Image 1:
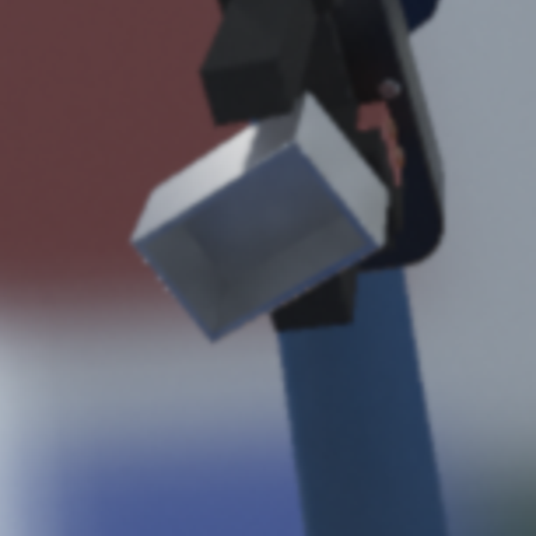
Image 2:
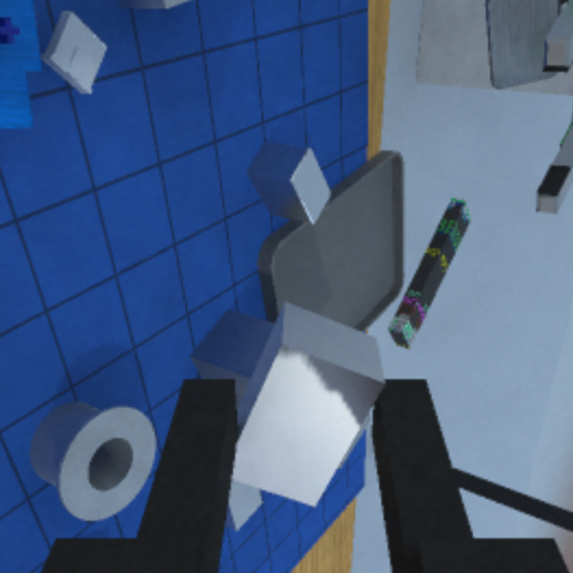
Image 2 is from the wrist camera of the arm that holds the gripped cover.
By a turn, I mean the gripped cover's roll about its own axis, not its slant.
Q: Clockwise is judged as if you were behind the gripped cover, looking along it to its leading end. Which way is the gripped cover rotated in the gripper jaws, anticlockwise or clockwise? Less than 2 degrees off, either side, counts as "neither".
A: Clockwise

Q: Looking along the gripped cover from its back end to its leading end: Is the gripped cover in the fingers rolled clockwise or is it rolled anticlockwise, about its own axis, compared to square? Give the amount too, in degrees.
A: 23 degrees clockwise

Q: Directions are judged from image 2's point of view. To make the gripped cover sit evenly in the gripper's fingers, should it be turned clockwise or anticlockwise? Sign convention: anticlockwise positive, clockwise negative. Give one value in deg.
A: 23
